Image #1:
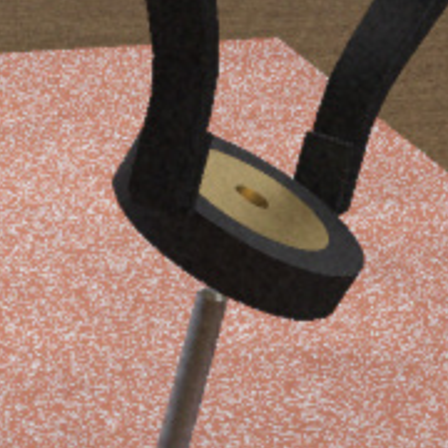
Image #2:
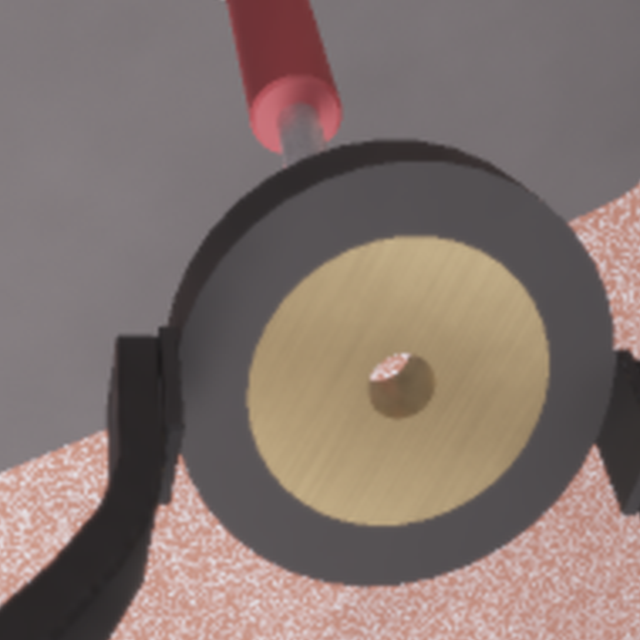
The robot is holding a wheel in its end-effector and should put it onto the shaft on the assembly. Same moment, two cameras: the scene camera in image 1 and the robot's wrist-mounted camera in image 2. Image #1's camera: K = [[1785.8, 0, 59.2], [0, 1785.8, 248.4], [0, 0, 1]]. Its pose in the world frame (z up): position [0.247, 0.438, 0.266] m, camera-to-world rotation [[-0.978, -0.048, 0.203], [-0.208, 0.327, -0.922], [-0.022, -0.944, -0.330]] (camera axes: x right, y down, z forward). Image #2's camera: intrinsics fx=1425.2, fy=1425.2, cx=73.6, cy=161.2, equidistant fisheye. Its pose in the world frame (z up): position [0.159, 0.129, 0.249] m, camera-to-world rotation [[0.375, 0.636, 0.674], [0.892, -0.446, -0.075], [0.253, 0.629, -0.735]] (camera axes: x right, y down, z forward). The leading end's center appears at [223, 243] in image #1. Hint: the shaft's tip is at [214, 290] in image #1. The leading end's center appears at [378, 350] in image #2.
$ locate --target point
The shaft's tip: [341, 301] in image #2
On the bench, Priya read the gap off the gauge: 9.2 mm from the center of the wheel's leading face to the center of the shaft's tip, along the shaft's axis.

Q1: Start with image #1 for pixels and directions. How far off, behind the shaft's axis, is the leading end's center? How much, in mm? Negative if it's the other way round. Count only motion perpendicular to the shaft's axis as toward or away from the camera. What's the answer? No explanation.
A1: -2.7

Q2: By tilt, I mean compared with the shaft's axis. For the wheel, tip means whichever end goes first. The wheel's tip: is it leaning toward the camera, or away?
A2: away

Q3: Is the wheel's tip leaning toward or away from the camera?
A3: It's leaning away from the camera.

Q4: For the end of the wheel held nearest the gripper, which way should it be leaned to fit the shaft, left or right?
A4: left

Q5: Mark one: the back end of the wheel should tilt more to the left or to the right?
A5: left
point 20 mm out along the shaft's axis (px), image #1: [242, 184]
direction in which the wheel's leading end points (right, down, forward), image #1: [-0.47, 0.80, 0.38]
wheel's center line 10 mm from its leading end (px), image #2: [401, 385]
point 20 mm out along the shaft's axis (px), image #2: [369, 425]
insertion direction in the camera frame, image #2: [0.00, -0.54, 0.84]
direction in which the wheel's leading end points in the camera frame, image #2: [-0.03, -0.23, 0.97]
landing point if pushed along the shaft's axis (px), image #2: [365, 296]
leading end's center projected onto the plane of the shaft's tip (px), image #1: [210, 292]
